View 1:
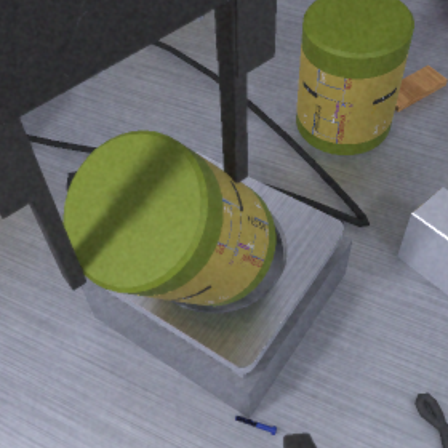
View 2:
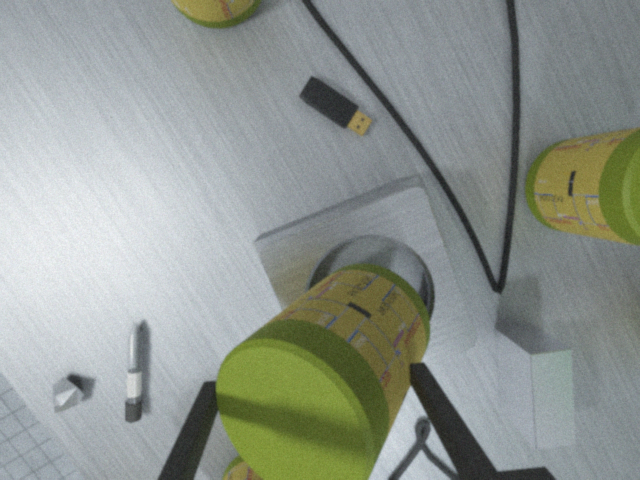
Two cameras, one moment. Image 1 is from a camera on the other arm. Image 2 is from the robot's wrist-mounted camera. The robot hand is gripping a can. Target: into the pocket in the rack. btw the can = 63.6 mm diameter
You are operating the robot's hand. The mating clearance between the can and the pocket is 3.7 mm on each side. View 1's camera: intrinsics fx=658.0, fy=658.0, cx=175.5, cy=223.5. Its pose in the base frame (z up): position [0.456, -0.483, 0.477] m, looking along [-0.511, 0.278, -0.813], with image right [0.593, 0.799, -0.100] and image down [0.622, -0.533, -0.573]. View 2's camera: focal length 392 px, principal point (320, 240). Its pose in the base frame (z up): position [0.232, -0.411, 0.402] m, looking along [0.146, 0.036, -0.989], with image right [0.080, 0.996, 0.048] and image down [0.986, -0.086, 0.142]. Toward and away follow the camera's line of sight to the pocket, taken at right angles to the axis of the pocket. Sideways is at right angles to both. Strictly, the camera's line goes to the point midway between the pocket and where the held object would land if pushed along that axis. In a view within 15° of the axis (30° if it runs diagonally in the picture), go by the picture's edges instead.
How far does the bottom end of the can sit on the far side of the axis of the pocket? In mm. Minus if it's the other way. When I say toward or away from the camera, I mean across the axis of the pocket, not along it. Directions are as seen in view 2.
3.9

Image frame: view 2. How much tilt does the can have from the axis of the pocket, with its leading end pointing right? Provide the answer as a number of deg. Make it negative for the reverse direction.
30

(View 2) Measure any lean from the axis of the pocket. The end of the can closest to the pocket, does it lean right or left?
It leans right.
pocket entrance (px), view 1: (214, 248)
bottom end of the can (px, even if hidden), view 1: (215, 242)
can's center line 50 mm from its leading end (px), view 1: (171, 225)
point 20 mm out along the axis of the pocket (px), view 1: (212, 226)
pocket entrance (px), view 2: (370, 300)
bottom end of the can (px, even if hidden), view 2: (370, 319)
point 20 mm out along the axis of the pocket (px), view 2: (376, 311)
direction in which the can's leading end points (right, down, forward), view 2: [0.45, -0.25, 0.86]
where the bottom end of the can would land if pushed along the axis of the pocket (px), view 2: (365, 309)
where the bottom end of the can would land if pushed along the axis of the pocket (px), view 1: (217, 258)

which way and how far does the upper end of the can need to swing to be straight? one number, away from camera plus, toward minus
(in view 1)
+22°

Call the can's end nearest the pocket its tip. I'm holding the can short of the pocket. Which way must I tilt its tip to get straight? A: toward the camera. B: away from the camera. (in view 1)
A
